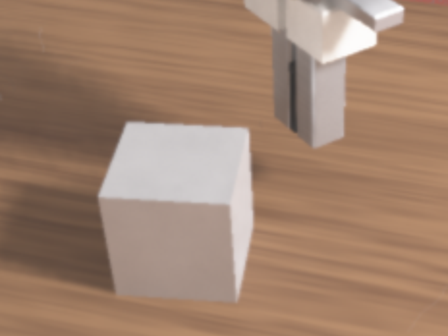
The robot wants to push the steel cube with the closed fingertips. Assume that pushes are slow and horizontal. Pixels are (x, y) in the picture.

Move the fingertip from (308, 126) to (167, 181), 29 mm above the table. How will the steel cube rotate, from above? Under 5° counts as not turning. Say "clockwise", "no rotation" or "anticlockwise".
anticlockwise
